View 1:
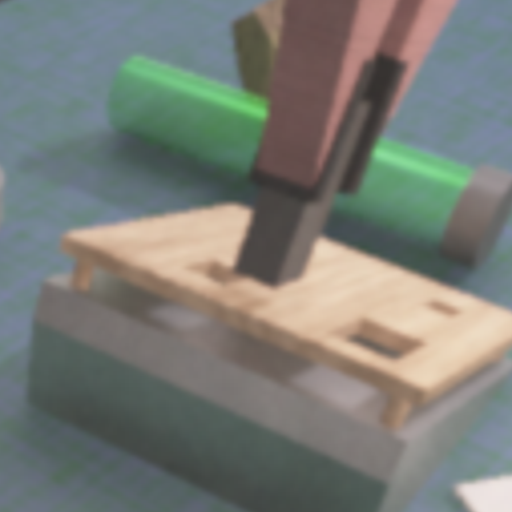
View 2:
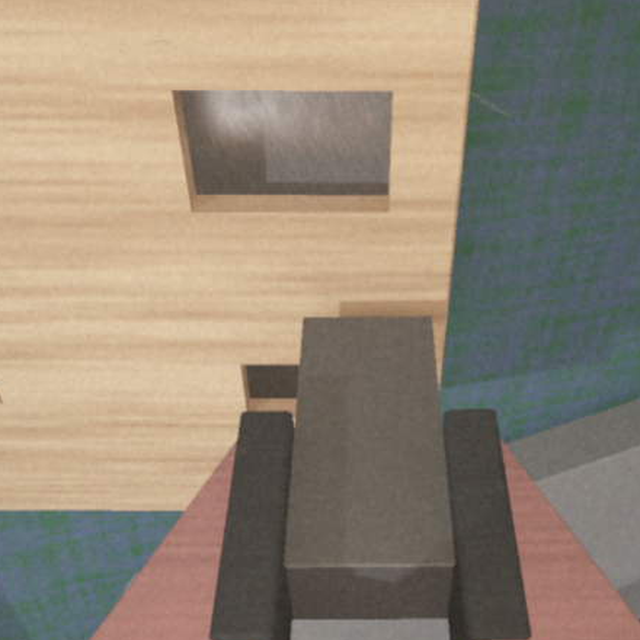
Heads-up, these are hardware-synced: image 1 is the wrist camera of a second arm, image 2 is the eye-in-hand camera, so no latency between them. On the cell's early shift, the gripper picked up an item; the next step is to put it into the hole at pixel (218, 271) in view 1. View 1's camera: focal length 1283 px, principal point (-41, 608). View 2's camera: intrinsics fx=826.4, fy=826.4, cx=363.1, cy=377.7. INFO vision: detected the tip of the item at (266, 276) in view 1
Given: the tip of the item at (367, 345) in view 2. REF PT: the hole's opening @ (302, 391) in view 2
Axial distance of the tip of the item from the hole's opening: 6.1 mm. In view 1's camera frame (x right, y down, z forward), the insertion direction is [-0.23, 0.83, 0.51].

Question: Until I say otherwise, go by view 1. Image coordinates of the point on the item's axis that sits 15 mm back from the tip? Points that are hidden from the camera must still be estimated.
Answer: (289, 215)
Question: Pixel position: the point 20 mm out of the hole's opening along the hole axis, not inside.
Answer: (245, 193)
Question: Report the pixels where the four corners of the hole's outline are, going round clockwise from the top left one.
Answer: (180, 266), (212, 259), (255, 276), (224, 285)
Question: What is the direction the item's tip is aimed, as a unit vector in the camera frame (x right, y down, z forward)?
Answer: [-0.23, 0.83, 0.51]
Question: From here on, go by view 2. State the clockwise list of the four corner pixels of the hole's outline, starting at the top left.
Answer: (240, 364), (360, 364), (360, 417), (247, 417)
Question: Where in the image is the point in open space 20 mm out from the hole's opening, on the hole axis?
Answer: (295, 485)
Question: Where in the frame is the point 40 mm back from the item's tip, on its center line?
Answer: (369, 578)
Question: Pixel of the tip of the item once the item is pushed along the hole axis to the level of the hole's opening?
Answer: (367, 318)
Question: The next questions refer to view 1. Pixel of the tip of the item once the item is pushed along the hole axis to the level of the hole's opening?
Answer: (257, 300)
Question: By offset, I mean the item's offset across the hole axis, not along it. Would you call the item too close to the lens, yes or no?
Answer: Yes
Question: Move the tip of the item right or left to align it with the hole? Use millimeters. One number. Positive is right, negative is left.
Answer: -11.6
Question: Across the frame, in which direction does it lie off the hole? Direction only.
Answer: right
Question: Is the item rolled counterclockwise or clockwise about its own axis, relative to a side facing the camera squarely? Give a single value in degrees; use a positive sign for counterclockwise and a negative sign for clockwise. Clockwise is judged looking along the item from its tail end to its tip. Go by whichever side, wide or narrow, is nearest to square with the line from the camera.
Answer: -17.6
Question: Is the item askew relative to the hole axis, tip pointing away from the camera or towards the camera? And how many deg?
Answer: 0.0 deg
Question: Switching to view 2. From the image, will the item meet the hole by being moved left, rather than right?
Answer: Yes
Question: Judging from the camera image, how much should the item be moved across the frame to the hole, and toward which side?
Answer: 10.1 mm toward the left
